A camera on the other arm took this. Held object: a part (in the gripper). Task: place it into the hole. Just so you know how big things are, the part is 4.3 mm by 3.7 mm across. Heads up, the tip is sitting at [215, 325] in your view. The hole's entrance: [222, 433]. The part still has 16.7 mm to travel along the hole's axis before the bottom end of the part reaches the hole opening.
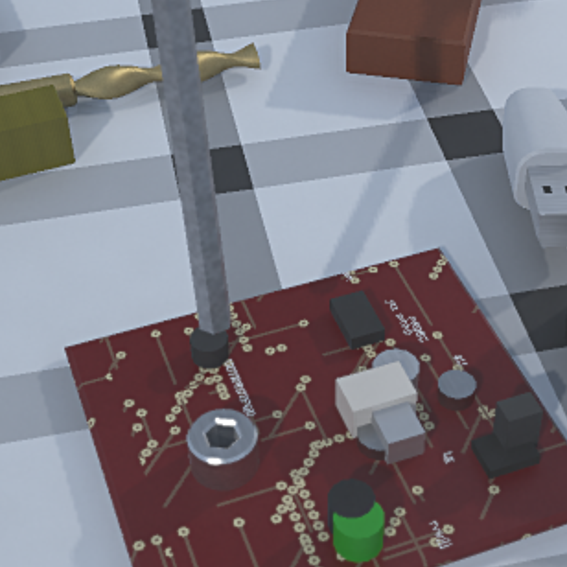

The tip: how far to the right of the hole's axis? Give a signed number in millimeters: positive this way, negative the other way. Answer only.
0.6

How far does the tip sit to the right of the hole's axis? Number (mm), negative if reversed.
0.6

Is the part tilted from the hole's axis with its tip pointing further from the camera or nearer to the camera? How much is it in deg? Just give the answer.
nearer, 9°

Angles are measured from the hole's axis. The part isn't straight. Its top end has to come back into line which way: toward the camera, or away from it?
toward

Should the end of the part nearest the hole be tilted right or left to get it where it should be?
left

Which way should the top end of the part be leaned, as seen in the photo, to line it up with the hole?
Right

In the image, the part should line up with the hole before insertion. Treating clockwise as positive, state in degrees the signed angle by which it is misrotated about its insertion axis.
+24°

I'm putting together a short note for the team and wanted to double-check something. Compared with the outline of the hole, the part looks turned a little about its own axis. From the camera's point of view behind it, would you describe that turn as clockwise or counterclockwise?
Clockwise

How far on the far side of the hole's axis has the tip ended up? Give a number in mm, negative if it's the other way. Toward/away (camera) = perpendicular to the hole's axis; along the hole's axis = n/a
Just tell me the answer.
3.7

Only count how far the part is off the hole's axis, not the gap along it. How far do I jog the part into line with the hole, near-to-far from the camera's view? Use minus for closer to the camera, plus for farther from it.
-3.7 mm
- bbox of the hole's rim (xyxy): [205, 421, 238, 446]
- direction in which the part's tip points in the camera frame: [0.06, 0.82, 0.57]
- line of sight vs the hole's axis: 39°
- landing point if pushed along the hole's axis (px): [224, 412]
